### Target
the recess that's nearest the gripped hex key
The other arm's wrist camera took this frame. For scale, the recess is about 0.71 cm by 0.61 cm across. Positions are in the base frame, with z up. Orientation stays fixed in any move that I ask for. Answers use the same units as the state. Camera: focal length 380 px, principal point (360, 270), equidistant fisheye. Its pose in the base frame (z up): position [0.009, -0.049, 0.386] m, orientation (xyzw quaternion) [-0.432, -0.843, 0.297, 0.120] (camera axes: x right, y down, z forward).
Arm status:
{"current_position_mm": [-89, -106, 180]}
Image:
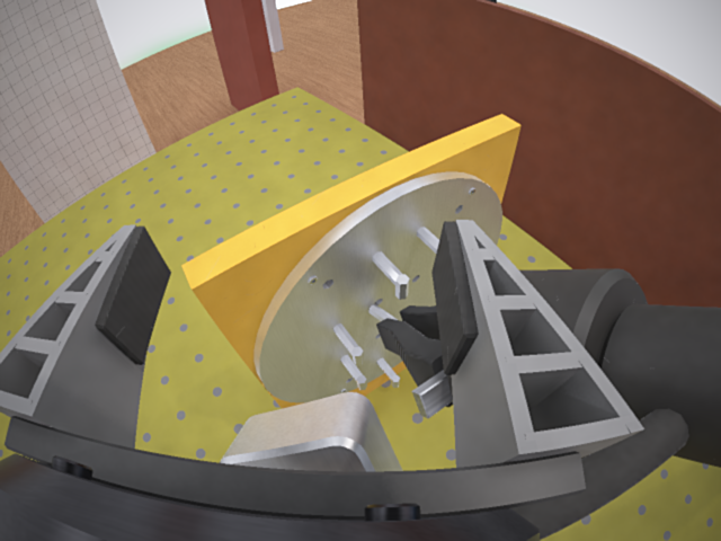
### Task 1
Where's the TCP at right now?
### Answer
[-89, -106, 180]
